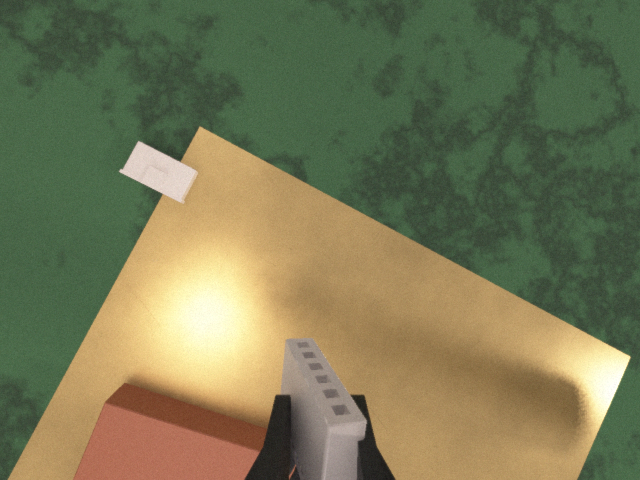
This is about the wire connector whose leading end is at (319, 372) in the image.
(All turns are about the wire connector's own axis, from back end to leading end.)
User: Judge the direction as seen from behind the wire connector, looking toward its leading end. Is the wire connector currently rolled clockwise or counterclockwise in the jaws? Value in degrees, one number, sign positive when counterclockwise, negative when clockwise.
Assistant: -18
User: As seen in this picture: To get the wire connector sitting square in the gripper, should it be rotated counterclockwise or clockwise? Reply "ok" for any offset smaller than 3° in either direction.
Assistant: clockwise
